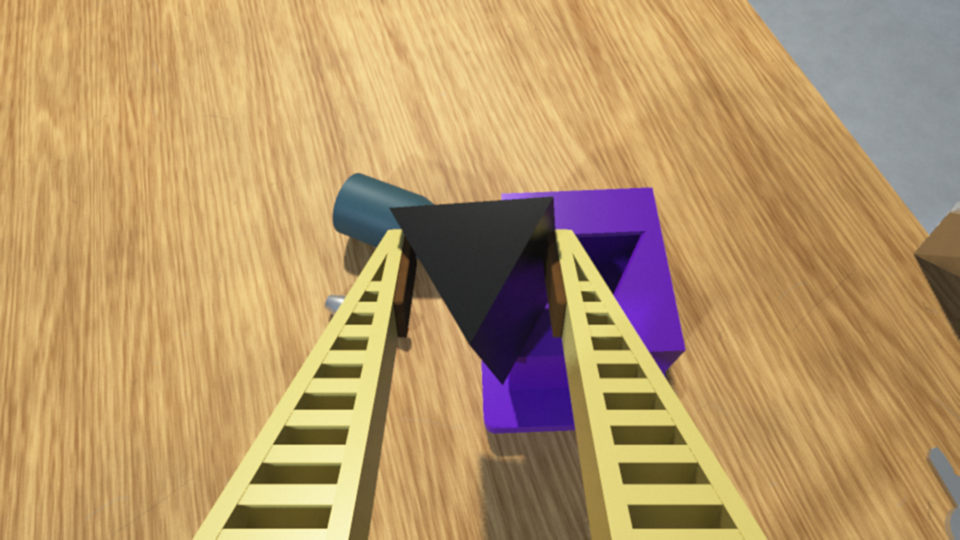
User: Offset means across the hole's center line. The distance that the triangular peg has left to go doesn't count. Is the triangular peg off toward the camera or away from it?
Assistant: toward
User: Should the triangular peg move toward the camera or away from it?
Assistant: away
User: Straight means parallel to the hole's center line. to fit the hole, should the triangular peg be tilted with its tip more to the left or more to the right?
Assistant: left
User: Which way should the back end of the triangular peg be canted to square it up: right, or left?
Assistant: It should be canted right.
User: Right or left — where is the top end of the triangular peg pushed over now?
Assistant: It is pushed over to the left.
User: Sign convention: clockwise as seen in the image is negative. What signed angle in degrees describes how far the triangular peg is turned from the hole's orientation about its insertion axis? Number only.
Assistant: -2
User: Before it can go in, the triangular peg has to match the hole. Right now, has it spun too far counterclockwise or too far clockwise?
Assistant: clockwise
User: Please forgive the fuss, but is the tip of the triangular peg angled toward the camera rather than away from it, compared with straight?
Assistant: No
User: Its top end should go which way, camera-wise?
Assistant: Away from the camera.
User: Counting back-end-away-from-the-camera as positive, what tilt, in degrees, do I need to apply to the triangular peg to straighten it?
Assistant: 9 degrees
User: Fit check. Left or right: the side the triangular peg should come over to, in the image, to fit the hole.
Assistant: Right
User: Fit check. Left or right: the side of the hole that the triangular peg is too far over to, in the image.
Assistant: Left
